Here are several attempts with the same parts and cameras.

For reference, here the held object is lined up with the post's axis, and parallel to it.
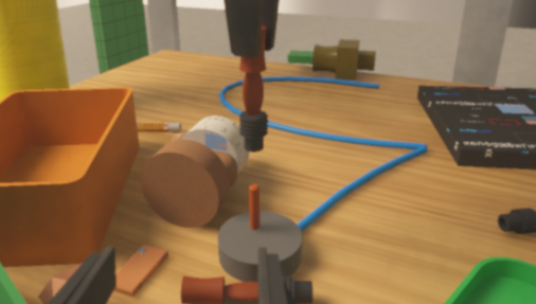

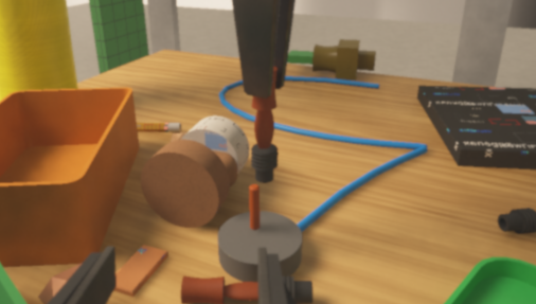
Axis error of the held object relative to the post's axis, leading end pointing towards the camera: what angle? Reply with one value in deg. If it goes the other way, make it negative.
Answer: 0
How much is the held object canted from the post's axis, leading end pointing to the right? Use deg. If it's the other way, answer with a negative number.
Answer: 0
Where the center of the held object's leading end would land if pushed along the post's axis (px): [264, 180]
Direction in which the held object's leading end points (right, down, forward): [0.02, 0.92, 0.39]

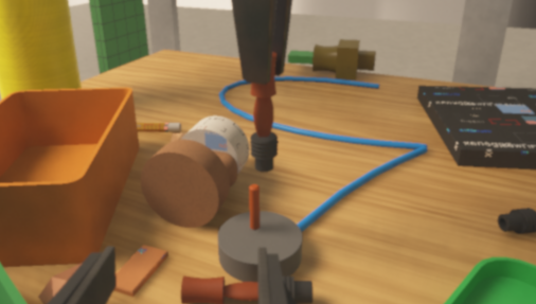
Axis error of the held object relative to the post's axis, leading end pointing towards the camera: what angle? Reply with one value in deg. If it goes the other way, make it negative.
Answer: -1
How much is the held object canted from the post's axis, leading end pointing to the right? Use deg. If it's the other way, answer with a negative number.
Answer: 0
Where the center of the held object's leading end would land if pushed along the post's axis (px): [264, 182]
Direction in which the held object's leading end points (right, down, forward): [0.03, 0.92, 0.40]

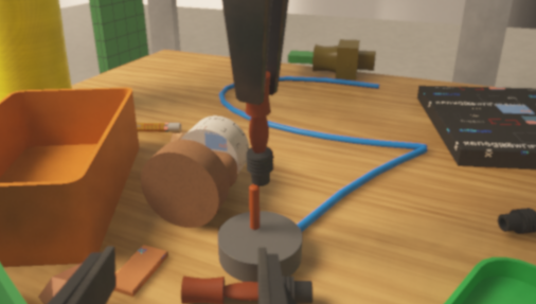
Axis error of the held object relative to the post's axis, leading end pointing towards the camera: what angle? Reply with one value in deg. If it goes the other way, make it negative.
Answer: -5
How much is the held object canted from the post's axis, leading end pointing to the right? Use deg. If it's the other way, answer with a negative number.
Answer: +1
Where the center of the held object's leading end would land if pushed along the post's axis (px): [260, 182]
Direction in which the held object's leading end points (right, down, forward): [0.05, 0.88, 0.47]

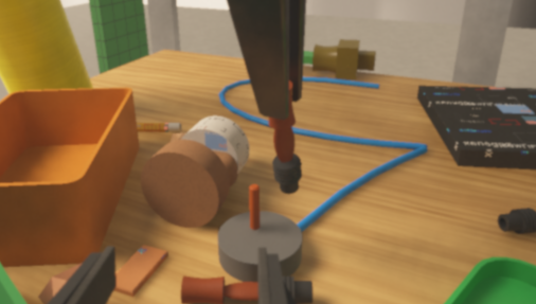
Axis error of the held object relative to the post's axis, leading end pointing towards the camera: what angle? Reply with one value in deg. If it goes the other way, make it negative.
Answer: -12
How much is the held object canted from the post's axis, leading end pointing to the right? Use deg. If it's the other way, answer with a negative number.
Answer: +6
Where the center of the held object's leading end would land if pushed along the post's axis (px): [289, 189]
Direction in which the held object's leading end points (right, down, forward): [0.14, 0.82, 0.56]

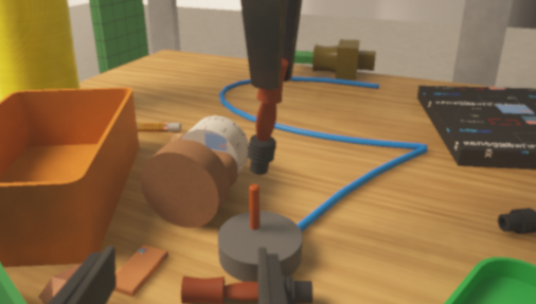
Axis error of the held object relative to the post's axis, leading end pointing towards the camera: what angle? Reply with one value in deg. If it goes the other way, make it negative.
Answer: -4
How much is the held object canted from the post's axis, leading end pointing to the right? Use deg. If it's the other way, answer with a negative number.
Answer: -8
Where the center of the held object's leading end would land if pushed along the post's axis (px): [258, 181]
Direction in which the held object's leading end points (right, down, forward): [-0.11, 0.89, 0.45]

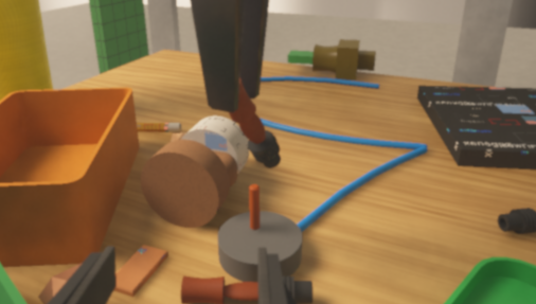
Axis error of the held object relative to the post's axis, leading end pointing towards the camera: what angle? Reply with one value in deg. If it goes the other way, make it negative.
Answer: -28
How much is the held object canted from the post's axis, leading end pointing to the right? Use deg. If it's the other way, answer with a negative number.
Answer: +19
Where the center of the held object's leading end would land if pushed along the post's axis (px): [272, 182]
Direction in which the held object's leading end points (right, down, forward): [0.36, 0.59, 0.72]

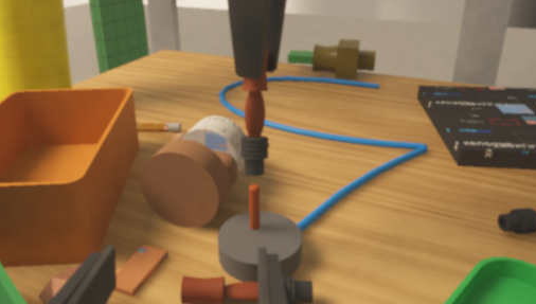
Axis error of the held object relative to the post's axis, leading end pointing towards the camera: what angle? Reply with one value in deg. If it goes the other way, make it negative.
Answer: +17
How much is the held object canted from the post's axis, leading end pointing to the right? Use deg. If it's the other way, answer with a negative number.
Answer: -1
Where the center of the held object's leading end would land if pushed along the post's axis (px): [254, 193]
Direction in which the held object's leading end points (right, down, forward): [-0.01, 0.99, 0.11]
